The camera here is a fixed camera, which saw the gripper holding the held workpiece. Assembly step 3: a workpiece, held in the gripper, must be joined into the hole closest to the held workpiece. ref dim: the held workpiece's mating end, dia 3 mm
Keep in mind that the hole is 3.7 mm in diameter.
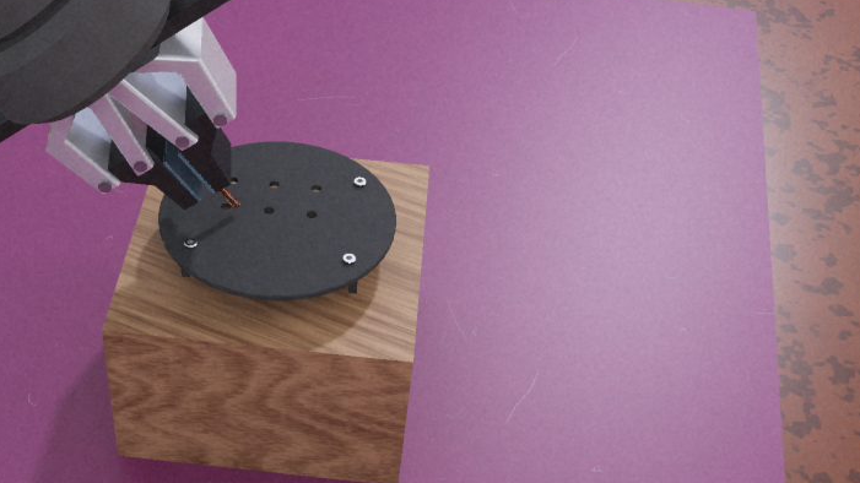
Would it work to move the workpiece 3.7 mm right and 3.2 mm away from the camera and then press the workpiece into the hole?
Not yet. That move goes the wrong way. Tilt the workpiece's top 35° right, pivoting on its tip. Shift the workpiece 3.7 mm left and 3.2 mm away from the camera. Then push it straight in.
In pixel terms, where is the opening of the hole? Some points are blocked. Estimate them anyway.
x=226, y=206
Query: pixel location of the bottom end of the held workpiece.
x=236, y=205
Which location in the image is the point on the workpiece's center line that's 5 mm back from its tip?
x=228, y=196
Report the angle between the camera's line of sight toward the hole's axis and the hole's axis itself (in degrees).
50
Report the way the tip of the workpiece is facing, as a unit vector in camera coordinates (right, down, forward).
[0.55, 0.58, 0.61]
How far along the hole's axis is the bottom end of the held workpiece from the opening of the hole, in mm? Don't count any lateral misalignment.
2.8 mm
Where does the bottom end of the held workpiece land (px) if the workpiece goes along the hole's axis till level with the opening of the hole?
x=236, y=211
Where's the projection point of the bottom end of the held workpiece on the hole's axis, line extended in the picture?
x=226, y=200
